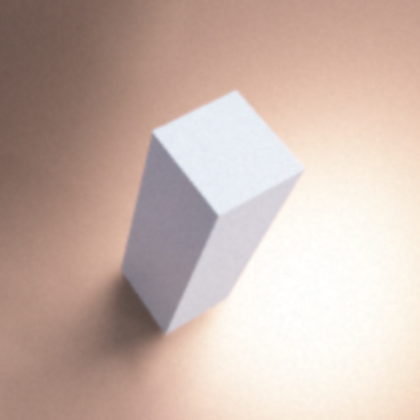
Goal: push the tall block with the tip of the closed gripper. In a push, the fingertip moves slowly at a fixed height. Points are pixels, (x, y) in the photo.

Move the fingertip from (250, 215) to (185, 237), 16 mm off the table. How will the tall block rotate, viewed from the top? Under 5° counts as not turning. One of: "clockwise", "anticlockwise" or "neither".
anticlockwise
